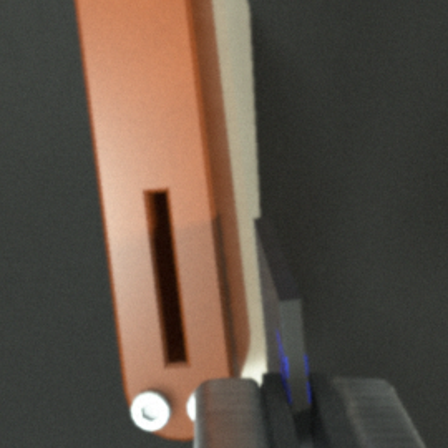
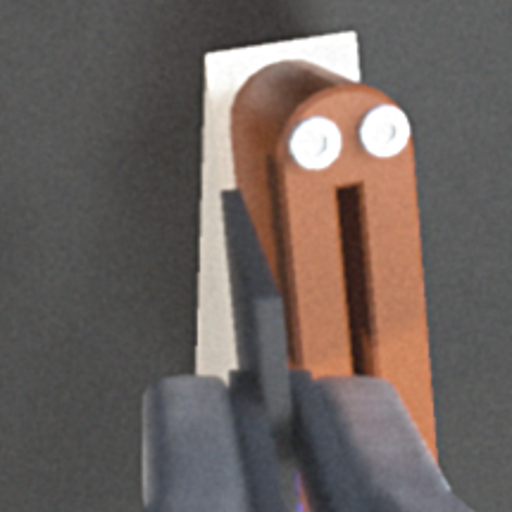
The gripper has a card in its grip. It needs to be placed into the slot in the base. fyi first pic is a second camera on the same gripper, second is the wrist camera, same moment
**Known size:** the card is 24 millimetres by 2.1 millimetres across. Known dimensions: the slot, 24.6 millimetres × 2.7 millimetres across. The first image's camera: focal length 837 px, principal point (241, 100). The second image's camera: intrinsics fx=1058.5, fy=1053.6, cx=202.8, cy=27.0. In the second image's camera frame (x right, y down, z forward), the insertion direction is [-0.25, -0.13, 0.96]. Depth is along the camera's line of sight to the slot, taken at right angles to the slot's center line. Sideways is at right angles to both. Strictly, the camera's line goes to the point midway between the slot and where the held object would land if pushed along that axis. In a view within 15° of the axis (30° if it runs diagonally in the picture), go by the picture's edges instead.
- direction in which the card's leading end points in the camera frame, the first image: [-0.06, -0.11, 0.99]
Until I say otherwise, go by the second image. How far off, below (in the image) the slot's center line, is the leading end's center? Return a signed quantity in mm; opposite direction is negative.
-1.9
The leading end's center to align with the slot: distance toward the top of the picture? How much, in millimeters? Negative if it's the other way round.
-1.9
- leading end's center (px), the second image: (240, 297)
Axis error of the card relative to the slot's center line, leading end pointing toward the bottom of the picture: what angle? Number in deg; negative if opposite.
1
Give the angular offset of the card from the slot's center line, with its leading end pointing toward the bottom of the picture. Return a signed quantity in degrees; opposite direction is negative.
1
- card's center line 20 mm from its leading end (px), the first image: (287, 367)
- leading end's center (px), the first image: (269, 303)
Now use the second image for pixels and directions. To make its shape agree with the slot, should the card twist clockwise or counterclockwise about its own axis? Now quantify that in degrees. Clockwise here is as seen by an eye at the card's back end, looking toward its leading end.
1° counterclockwise
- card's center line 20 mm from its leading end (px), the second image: (263, 381)
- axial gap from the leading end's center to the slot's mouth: 3.1 mm
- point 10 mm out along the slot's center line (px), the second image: (395, 326)
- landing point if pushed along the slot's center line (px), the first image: (271, 296)
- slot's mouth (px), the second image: (357, 291)
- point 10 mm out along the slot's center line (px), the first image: (150, 302)
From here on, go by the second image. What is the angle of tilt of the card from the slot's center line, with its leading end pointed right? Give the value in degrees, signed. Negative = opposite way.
11
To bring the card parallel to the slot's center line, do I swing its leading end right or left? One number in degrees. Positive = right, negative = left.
-11
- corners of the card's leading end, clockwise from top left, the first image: (253, 217), (268, 216), (285, 387), (270, 389)
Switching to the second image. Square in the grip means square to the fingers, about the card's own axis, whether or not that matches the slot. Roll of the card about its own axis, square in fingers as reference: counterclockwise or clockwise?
counterclockwise
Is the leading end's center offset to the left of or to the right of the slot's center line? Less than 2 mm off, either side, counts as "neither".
left
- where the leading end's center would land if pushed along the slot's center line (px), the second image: (232, 287)
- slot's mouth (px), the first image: (166, 279)
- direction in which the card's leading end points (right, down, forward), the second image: [-0.06, -0.11, 0.99]
